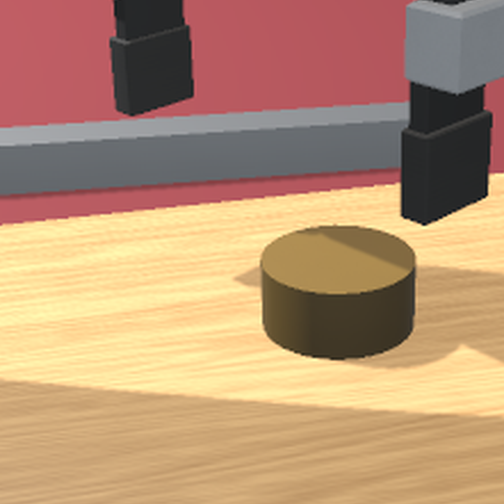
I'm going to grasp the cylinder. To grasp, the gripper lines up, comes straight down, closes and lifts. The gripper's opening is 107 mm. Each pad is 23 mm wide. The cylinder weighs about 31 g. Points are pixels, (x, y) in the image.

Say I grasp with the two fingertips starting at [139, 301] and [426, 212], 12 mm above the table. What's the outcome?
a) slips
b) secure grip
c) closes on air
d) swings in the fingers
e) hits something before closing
a
